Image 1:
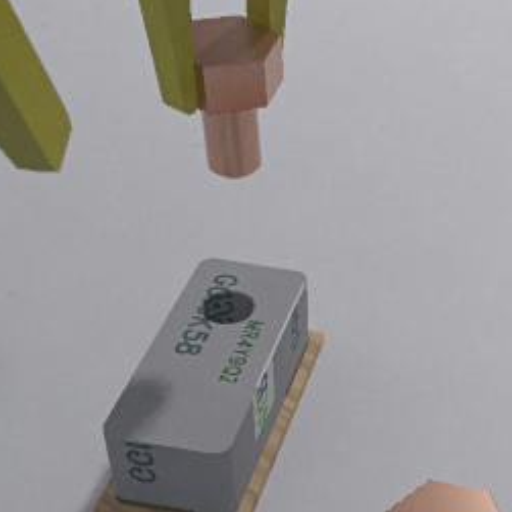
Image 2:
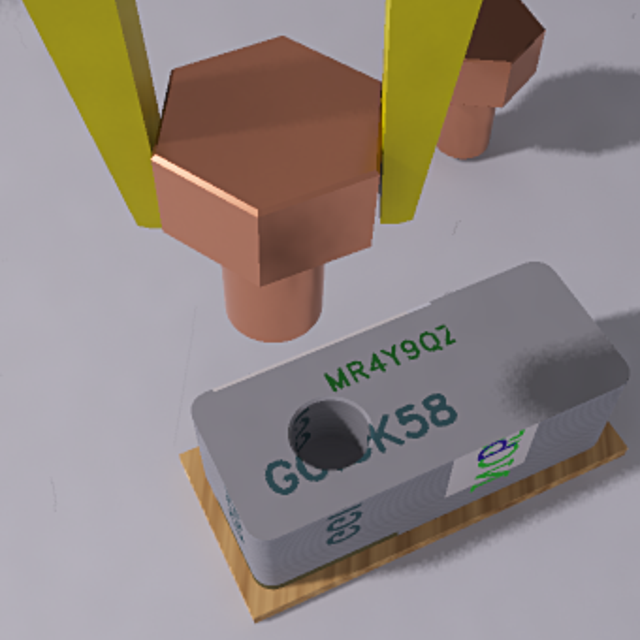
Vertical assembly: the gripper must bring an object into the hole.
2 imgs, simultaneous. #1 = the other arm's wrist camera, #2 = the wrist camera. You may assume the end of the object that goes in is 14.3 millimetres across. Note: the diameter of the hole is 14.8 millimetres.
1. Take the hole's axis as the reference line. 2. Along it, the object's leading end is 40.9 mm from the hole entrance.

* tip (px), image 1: [235, 168]
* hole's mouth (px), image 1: [227, 306]
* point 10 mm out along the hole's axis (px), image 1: [225, 278]
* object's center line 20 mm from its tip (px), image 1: [228, 102]
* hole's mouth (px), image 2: [330, 432]
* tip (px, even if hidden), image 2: [273, 310]
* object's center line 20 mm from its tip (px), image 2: [272, 219]
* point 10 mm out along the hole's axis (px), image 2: [331, 405]
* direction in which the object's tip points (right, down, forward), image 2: [0.00, 0.52, 0.86]
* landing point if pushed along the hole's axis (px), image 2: [283, 442]
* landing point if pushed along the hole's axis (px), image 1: [243, 290]
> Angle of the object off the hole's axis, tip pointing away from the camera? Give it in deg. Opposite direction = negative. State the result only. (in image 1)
+1
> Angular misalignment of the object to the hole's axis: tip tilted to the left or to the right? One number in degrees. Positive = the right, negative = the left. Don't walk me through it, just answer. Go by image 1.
+1
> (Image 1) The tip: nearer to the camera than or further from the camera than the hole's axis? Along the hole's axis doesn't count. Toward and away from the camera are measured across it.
further
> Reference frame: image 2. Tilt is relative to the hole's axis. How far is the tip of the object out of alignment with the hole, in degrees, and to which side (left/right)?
2 degrees, left
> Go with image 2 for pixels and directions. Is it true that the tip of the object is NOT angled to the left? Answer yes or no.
no
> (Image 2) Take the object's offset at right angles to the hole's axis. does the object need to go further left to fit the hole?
no
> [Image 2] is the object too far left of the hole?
yes
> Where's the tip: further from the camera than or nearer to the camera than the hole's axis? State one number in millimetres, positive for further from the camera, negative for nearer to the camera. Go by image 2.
-2
